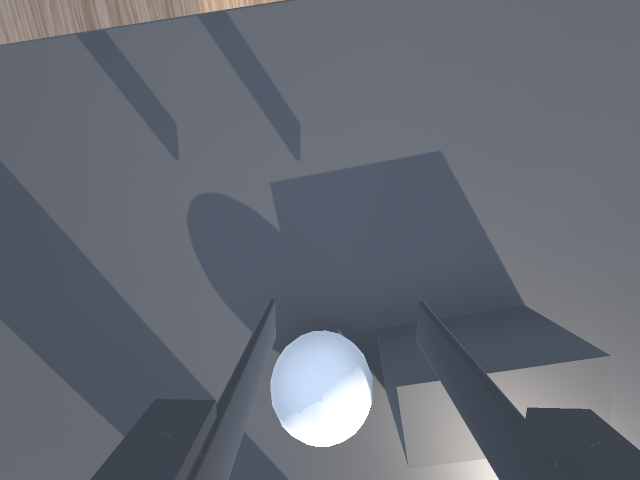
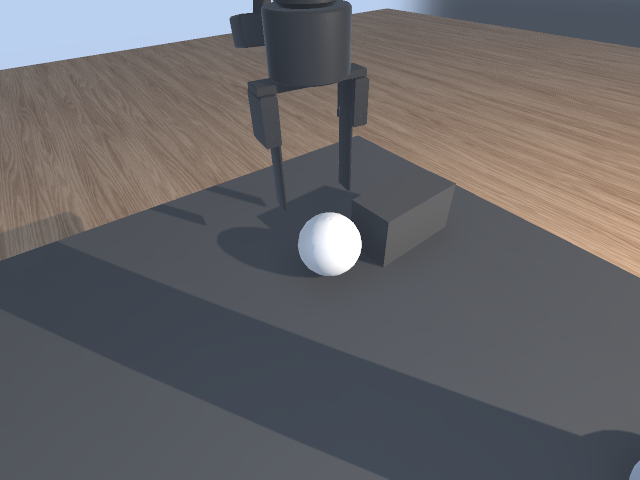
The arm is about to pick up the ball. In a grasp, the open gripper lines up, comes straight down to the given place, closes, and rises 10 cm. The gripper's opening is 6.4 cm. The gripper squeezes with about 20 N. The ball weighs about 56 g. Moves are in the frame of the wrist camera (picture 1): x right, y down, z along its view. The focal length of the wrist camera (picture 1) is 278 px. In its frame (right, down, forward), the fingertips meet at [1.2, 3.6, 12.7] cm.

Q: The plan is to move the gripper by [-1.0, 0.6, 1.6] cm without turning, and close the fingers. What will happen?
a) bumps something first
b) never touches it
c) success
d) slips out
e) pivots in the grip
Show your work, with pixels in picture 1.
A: Open fingertips: [260, 321] and [385, 323]
Their height above the table: 3.4 cm
Way in: clear.
Between the pads: nothing. They close 0.3 cm to the side of it.
Answer: b

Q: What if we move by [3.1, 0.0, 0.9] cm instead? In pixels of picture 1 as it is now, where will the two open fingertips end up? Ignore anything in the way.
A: [341, 313] and [473, 315]

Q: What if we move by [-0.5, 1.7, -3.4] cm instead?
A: [245, 398] and [438, 403]
